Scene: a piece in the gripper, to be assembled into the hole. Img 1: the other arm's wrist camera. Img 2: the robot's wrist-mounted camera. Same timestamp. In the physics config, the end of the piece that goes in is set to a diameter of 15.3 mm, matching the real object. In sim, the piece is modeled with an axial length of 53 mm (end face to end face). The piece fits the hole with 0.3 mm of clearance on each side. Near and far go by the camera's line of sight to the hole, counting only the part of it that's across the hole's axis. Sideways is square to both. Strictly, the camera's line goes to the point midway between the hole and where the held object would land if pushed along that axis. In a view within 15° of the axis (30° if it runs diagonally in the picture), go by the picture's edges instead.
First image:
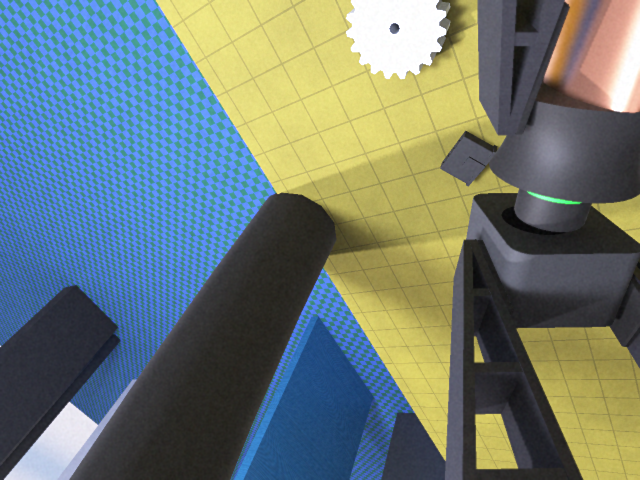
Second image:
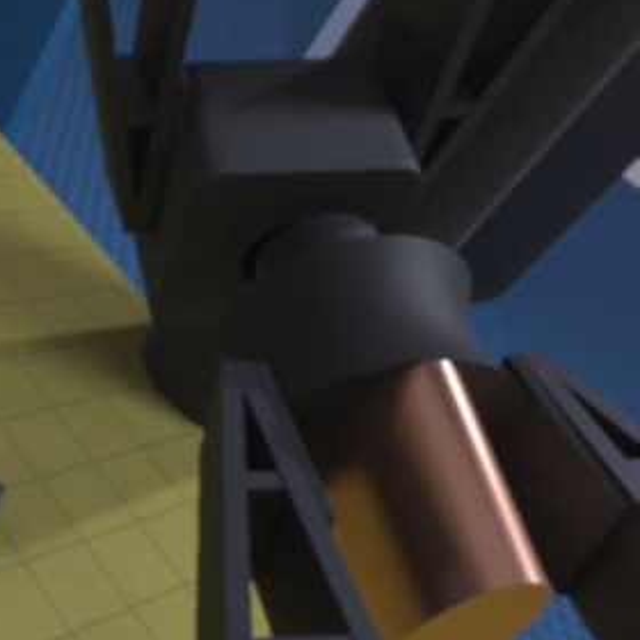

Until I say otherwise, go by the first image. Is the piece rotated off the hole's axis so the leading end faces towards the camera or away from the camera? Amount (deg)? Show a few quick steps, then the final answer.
If it were straight, the piece would be seen about 66° from end-on
It's seen about 65° from end-on
Its rear end leans 66 - 65 = 1° towards the camera, so its leading end points away from the camera
So: 1° away

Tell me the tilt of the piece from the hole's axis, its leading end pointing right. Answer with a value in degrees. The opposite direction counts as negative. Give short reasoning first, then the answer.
Leading end at [548, 216]
30 mm back along its center line: [588, 84]
If it were straight, that would be at [584, 82]
The difference has a component of 4.2 px right
At about 5.66 px/mm, that's 4.2 / 5.66 = 0.7 mm
Its rear end leans asin(0.7 / 30) = 1° that way, so its leading end points left
So: -1

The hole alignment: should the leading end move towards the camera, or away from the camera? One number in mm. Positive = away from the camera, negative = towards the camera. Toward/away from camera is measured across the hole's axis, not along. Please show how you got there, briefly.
The first image: leading end at [548, 216], hole at [535, 219]
The second image: leading end at [314, 252], hole at [299, 255]
Let g be the gap along the axis, d the offset away from the first image's camera, and s the offset to the right in the first image
s ≈ 2.5 mm
In the first image it looks 1.3 mm out along the axis: 0.91 g + 0.41 d = 1.3
In the second image it looks 1.9 mm across the axis (right is positive): -0.85 d - 0.53 s = 1.9
Solving: g = 3.1 mm, d = -3.8 mm
So: 3.8

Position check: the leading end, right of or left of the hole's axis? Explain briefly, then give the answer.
Leading end at [548, 216], hole at [535, 219]
Gap along the axis ≈ 3.1 mm
Pushed straight in, it lands at [544, 228]
Its miss has a component of 11.2 px right
Scale that way ≈ 4.55 px/mm
Offset = 11.2 / 4.55 = 2.5 mm
So: right
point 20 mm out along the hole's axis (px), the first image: [555, 140]
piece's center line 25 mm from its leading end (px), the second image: [371, 411]
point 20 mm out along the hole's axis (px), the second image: [339, 378]
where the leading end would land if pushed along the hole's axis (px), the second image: [308, 234]

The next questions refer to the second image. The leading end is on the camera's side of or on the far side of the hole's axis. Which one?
camera's side

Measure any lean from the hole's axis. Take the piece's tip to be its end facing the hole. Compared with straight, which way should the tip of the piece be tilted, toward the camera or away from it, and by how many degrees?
Toward the camera, 2°

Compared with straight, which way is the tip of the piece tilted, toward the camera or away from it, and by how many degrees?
Away from the camera, 2°
